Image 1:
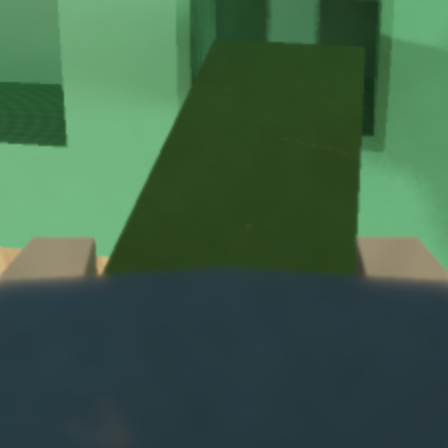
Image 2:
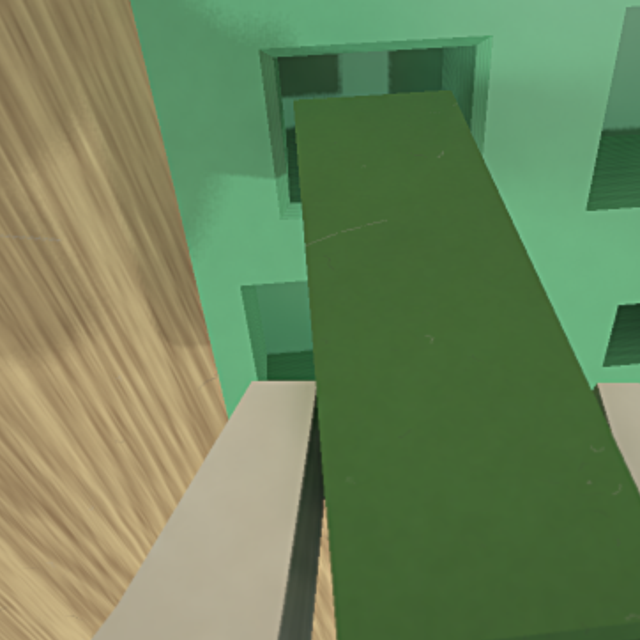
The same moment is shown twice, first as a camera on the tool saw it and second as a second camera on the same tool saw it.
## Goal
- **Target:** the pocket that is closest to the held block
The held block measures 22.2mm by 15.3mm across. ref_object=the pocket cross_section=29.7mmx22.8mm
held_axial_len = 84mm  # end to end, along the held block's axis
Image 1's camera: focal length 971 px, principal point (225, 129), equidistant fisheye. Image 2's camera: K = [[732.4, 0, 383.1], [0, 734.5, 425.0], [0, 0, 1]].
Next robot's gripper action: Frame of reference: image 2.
It's lined up and straight, so push it straight in.
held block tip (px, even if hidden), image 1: (288, 89)
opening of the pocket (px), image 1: (282, 68)
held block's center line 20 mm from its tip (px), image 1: (275, 145)
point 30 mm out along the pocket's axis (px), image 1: (261, 150)
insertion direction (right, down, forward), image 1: [0.14, -0.40, 0.90]
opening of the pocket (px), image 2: (379, 134)
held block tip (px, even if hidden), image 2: (373, 146)
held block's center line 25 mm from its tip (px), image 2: (395, 235)
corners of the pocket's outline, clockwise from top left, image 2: (273, 62), (479, 49), (468, 195), (290, 209)
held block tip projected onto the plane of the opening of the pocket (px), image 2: (369, 128)
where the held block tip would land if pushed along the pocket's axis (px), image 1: (291, 75)
